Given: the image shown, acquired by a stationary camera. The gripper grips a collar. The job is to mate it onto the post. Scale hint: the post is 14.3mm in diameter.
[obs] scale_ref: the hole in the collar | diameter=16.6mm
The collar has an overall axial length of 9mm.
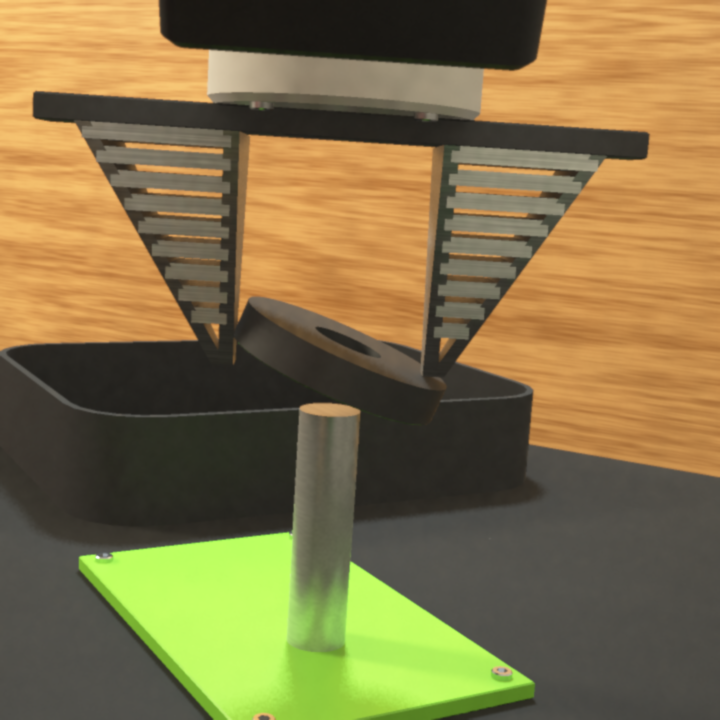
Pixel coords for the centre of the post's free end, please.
(330, 409)

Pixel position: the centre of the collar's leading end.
(332, 376)

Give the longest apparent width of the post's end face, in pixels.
60

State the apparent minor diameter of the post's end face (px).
13

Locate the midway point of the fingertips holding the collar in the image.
(327, 368)

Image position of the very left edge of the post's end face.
(299, 408)

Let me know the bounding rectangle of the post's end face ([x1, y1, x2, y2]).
[299, 403, 360, 416]

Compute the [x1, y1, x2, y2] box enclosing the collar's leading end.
[233, 330, 430, 425]

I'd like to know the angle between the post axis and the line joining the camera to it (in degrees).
77.8

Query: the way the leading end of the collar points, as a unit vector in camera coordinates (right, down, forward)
[-0.41, 0.90, 0.16]

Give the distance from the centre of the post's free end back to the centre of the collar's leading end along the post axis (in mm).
9

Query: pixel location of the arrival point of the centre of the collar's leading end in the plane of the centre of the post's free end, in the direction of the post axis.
(330, 413)

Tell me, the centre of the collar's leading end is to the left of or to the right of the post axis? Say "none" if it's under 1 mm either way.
none

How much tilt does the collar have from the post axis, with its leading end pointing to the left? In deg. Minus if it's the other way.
+20.5

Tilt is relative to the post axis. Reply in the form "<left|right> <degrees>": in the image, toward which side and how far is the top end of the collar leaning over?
right 20.5

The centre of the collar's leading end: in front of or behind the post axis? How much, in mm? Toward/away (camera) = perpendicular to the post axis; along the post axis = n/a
4 mm in front

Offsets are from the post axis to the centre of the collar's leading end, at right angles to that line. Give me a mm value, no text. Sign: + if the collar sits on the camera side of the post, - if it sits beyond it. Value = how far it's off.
4

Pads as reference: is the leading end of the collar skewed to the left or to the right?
left
